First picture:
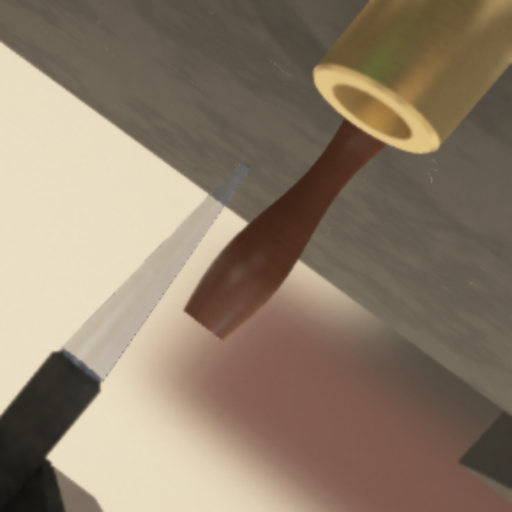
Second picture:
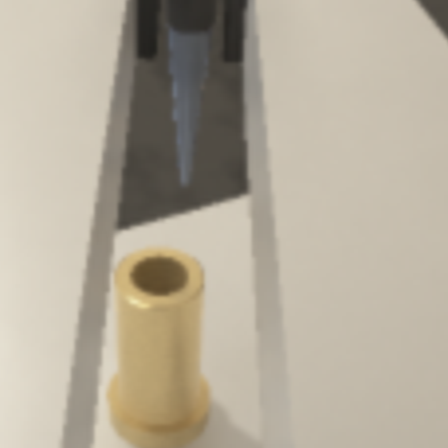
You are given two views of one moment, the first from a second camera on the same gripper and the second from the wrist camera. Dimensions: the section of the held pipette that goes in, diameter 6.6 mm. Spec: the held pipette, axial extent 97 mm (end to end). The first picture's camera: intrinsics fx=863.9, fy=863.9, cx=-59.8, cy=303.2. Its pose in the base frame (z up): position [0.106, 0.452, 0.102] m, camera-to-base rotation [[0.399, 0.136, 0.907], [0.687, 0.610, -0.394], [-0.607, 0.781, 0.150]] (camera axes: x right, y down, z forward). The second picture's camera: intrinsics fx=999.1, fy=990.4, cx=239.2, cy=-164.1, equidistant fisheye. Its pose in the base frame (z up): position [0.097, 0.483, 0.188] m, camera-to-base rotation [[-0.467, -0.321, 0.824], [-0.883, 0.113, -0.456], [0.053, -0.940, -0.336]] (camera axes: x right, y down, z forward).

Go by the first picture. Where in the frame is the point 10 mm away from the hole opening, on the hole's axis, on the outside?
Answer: [305, 191]

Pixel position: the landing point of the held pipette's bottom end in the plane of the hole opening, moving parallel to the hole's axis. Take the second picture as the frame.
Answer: [184, 224]

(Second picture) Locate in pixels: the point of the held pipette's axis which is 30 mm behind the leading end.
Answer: [190, 26]

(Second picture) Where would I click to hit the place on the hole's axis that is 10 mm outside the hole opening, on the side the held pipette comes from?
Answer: [160, 230]

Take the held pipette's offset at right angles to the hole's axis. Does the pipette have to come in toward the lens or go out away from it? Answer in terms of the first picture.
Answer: in

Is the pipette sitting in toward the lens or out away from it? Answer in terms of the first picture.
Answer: out

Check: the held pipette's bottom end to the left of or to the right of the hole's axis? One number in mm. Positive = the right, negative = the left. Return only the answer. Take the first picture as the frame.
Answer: -6.7

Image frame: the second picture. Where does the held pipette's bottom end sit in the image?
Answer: [185, 183]

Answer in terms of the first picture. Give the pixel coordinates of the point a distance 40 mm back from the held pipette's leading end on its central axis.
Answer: [33, 423]

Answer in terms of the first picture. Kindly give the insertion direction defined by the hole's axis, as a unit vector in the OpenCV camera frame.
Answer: [0.61, -0.78, -0.15]

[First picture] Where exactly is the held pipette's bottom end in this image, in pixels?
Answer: [245, 165]

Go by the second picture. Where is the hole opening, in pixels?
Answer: [159, 275]

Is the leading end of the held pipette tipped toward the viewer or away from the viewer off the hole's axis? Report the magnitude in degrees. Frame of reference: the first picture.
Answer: toward, 1°

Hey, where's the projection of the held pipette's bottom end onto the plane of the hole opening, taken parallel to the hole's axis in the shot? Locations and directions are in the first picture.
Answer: [299, 100]

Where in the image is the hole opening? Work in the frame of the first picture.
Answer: [371, 112]
